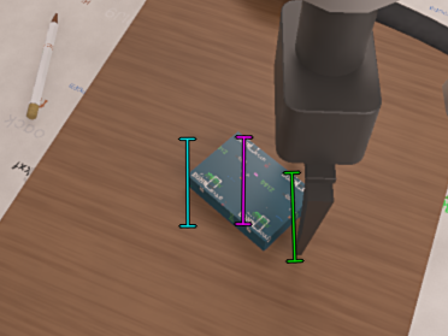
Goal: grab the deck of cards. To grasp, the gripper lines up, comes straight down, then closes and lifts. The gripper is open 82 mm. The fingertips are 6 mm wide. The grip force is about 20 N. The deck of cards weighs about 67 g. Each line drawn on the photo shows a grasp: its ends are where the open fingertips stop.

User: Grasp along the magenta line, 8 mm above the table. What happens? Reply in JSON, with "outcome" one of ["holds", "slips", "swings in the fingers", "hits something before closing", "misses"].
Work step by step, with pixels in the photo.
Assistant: Open fingertips: (243, 224) and (244, 137)
Way in: a finger hits the deck of cards at (246, 220).
Answer: {"outcome": "hits something before closing"}
